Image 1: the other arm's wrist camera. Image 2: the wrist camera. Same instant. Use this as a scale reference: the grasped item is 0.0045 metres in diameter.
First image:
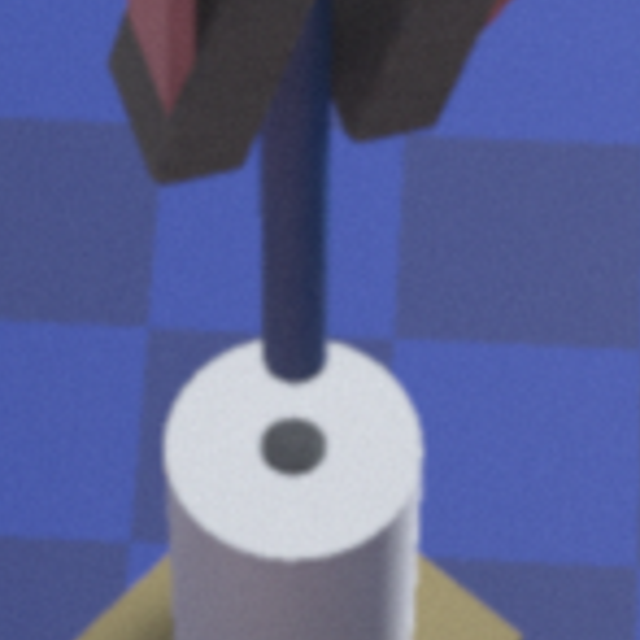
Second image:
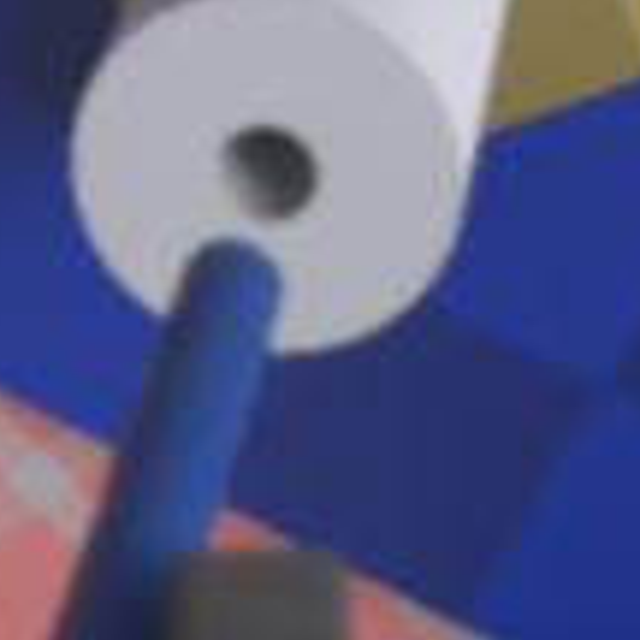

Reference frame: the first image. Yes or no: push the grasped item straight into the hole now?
Yes. It's lined up and straight, so guide it straight in.
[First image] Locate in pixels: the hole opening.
(293, 446)
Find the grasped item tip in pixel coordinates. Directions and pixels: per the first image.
(295, 356)
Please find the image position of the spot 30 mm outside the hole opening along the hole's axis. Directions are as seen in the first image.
(293, 213)
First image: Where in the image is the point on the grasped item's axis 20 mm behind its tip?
(295, 193)
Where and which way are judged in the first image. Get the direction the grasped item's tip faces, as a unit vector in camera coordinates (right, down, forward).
[0.03, 0.51, 0.86]
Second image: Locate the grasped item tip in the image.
(231, 285)
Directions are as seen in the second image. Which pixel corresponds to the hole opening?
(266, 174)
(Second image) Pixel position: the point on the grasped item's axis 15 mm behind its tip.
(179, 444)
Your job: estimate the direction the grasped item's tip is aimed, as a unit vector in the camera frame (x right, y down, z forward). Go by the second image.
[0.22, -0.35, 0.91]
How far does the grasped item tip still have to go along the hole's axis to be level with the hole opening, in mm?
12.1 mm
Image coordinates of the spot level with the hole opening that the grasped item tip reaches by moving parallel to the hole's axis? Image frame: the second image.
(268, 174)
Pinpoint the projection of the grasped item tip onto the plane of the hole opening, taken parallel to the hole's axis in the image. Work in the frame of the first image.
(294, 446)
